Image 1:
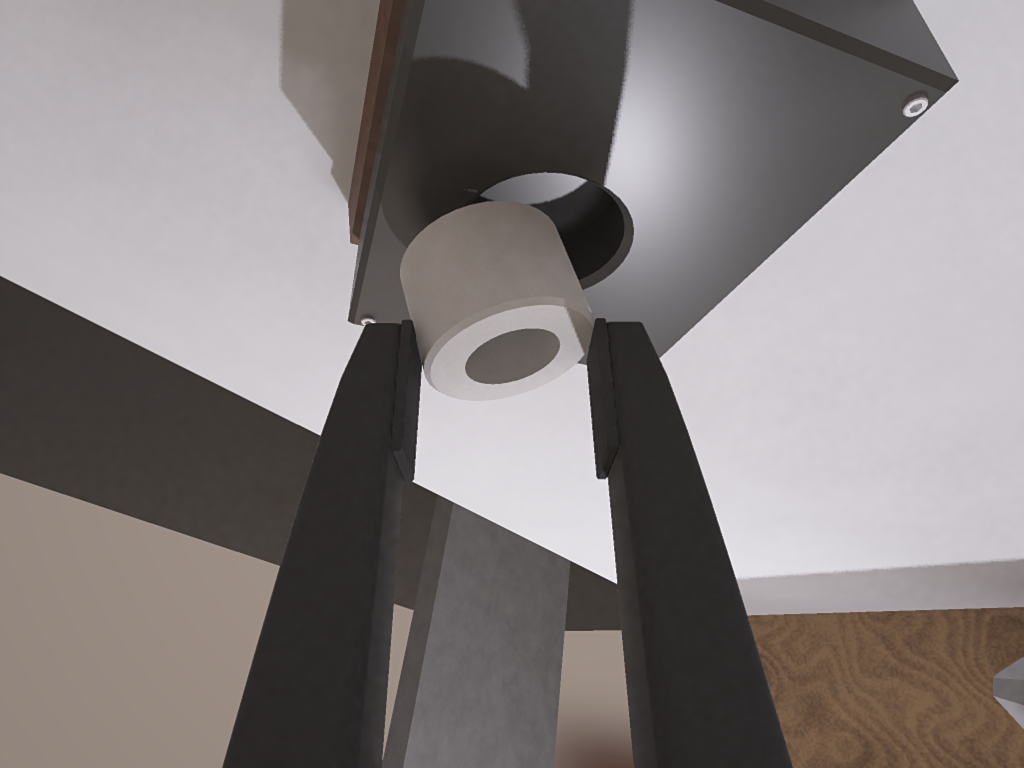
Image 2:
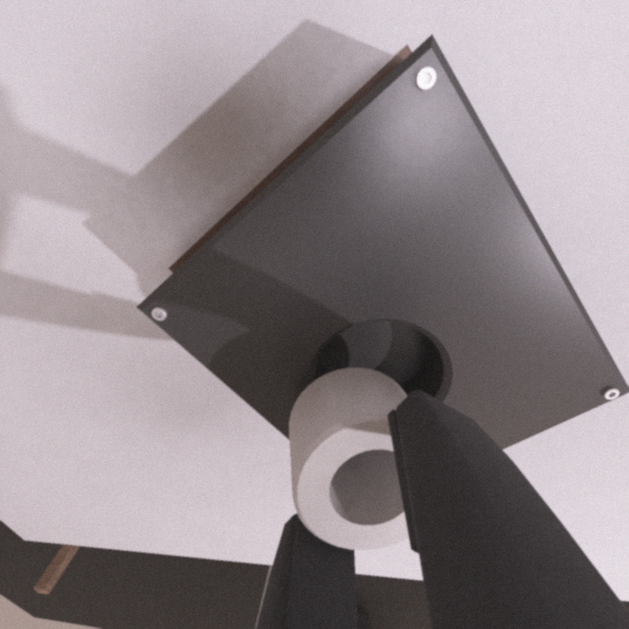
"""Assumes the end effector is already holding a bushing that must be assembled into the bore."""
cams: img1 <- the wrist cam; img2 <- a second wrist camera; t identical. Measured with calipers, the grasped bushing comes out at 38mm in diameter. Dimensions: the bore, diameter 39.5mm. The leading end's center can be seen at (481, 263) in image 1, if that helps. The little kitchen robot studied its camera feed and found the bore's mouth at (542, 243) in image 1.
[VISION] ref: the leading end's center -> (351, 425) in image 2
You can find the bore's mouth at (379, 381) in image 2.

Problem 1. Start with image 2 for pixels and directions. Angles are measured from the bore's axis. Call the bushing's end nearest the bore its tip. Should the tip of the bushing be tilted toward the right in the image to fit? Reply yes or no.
yes

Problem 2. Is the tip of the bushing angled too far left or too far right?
Too far left

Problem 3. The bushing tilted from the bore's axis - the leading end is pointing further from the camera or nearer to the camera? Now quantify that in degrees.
further, 12°

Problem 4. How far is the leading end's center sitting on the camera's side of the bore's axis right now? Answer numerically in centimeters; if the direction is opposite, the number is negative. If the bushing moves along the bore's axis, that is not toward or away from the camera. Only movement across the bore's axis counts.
-1.05

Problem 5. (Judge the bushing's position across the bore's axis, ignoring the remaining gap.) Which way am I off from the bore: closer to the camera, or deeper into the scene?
Deeper into the scene.
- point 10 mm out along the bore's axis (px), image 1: (543, 276)
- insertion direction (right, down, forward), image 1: [-0.01, -0.88, 0.48]
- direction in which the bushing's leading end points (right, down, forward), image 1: [-0.28, -0.85, 0.46]
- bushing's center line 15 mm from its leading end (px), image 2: (362, 456)
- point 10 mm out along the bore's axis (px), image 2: (383, 403)
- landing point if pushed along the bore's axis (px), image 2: (350, 409)
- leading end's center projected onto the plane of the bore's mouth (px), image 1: (481, 241)
